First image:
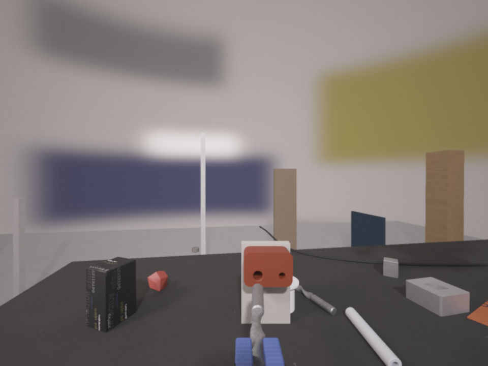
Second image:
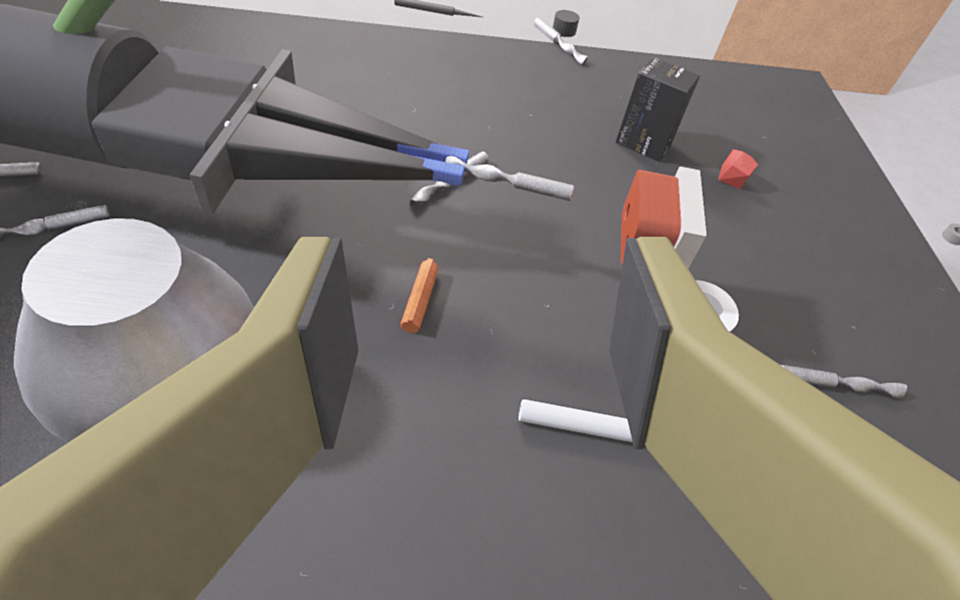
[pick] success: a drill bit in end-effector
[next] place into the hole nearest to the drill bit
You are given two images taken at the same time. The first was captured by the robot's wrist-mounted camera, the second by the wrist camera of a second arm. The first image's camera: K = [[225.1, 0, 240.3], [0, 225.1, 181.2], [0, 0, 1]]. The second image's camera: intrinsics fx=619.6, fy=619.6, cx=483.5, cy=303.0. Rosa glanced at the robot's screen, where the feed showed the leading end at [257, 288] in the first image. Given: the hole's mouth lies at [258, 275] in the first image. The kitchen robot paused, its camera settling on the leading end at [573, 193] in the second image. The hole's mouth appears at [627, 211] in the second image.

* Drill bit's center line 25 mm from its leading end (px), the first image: [257, 307]
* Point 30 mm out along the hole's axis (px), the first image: [261, 292]
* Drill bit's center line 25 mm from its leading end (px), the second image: [525, 182]
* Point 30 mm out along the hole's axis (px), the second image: [569, 200]
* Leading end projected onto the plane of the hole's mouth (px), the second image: [628, 204]
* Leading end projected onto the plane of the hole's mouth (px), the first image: [255, 272]
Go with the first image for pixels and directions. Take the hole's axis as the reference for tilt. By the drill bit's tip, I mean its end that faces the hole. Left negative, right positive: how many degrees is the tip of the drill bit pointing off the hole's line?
4°
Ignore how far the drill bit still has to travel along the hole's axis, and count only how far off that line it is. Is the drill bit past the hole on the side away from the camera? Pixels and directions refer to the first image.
No
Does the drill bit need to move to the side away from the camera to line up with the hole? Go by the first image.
Yes
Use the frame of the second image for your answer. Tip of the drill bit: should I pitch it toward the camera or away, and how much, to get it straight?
Away, 4°
